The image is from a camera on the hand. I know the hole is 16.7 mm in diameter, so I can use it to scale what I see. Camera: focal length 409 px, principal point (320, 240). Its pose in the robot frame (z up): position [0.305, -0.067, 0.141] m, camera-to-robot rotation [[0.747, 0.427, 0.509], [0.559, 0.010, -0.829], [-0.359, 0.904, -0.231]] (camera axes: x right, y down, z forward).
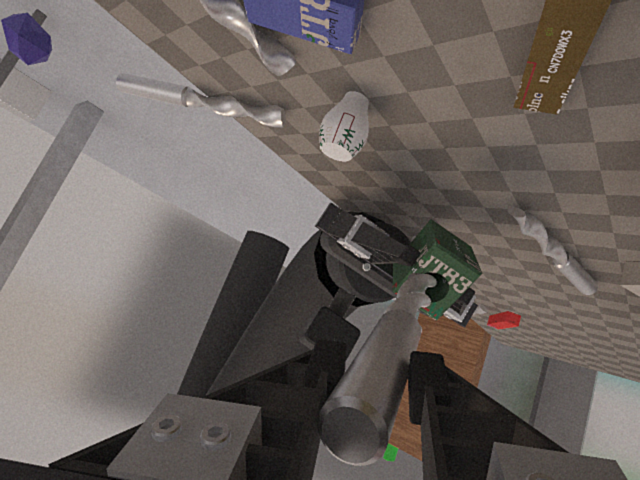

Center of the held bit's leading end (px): (422, 280)
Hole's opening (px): (431, 287)
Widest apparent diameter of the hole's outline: 36 px
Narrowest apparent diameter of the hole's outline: 30 px
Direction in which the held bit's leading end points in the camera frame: [0.33, -0.12, 0.93]
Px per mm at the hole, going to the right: 2.1
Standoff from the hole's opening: 9.7 mm
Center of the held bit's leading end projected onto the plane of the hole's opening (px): (421, 270)
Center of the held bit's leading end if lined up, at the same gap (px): (432, 297)
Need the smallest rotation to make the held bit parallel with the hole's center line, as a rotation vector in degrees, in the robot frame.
[4, 13, -11]
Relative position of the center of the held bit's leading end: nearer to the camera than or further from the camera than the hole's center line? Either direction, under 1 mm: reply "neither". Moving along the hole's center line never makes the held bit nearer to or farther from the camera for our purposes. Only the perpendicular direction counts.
Nearer
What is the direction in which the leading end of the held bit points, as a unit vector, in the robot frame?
[0.67, -0.59, -0.45]
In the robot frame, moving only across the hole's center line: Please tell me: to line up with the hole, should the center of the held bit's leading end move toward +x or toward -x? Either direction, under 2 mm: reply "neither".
+x
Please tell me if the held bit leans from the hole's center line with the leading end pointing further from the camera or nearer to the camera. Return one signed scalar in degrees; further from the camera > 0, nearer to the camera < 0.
16
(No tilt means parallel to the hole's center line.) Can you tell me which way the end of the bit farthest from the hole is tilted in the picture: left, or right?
Left
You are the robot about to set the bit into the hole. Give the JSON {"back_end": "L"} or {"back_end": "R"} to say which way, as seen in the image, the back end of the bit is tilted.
{"back_end": "L"}
